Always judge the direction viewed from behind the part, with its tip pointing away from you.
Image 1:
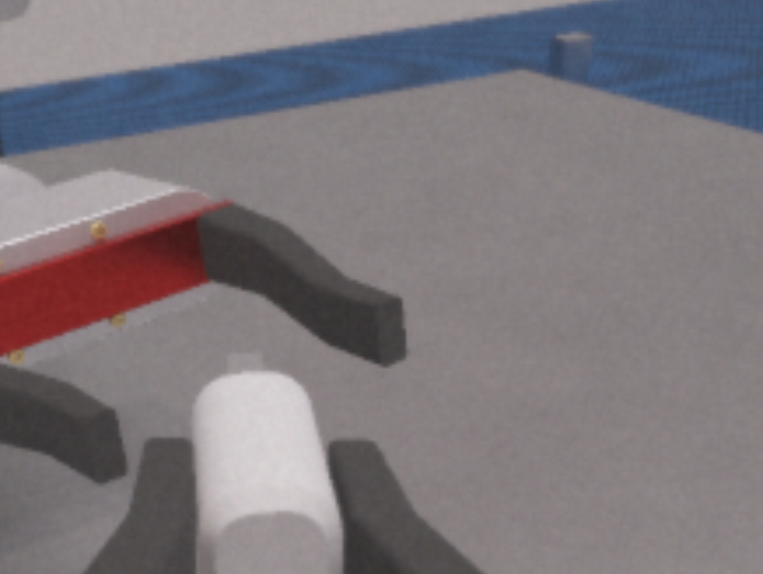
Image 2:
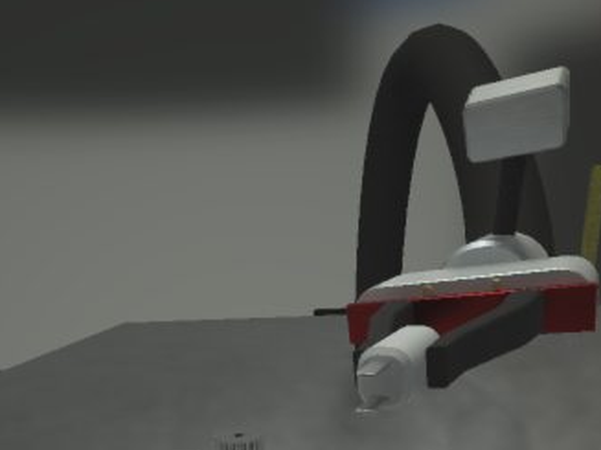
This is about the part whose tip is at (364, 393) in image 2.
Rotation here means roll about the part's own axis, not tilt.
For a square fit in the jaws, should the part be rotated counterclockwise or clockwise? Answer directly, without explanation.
Clockwise
